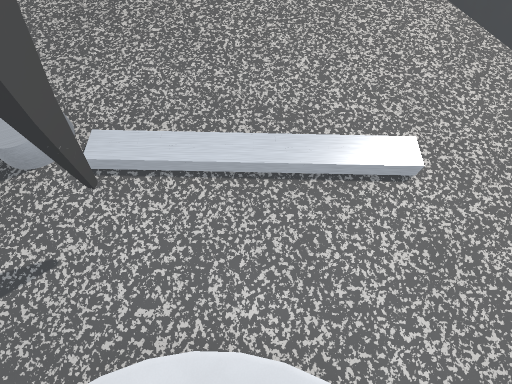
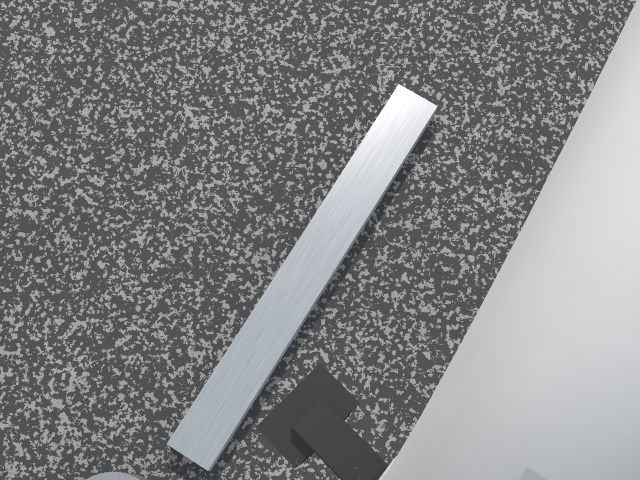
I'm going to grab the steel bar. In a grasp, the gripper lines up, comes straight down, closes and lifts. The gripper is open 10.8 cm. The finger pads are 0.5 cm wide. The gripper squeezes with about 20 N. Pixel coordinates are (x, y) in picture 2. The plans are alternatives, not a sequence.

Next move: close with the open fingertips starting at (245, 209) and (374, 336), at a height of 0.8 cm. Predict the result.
It's held firmly, and lifts cleanly.

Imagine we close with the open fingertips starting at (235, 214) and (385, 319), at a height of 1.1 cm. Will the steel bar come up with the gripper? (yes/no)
yes

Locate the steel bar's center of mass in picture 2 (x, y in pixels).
(308, 269)

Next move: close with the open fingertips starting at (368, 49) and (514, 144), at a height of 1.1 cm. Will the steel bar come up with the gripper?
No

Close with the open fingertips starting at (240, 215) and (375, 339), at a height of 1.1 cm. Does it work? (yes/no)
yes
